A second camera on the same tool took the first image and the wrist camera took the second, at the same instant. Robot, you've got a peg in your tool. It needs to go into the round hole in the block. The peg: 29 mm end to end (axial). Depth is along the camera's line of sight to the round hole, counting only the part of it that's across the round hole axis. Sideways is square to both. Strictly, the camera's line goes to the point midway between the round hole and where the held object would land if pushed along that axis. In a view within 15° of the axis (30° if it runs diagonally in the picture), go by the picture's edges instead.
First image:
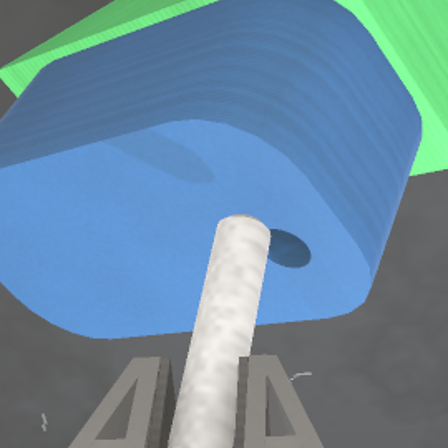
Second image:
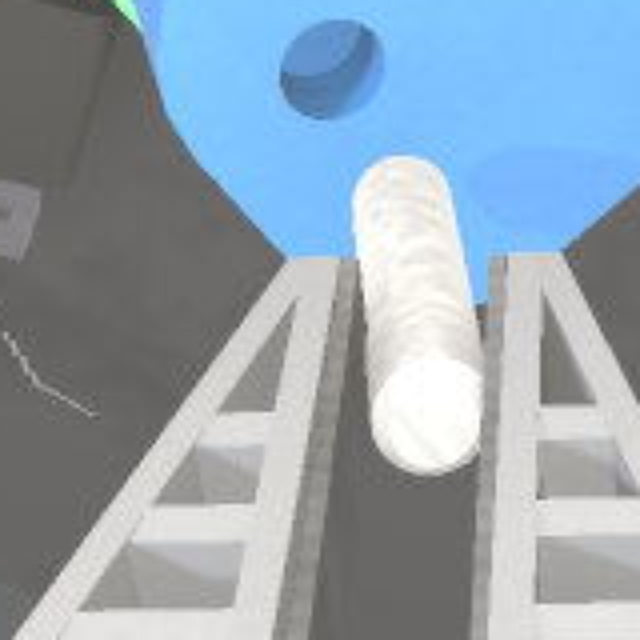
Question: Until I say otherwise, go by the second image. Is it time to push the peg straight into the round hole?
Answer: No. Swing the peg's back end 8° right and 10° farther from the camera, pivoting on its tip. Move the peg 0.0088 m closer to the camera. Then slide it straight in.

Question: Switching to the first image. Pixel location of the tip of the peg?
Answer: [245, 225]

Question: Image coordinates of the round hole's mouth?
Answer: [283, 248]

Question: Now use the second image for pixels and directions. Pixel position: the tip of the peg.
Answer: [401, 196]

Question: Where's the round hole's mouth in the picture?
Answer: [333, 69]

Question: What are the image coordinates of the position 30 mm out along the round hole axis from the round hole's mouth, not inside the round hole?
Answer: [455, 304]

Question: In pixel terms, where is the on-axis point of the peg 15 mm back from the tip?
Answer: [416, 299]

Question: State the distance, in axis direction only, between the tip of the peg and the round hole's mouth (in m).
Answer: 0.0040

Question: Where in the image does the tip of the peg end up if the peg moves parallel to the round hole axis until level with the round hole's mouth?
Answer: [386, 168]

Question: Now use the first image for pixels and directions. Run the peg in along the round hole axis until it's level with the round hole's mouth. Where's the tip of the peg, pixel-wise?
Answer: [256, 200]
